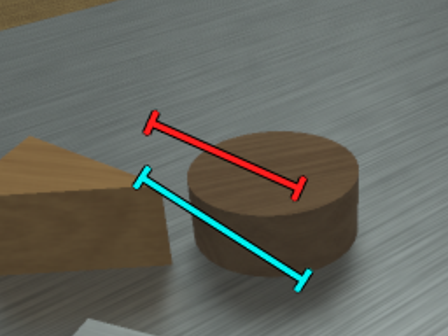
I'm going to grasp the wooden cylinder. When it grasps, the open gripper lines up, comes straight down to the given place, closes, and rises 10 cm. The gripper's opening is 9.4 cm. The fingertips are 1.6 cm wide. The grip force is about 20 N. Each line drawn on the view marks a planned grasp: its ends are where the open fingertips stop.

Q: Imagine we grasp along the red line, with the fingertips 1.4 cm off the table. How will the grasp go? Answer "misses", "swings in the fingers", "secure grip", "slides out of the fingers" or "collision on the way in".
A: collision on the way in
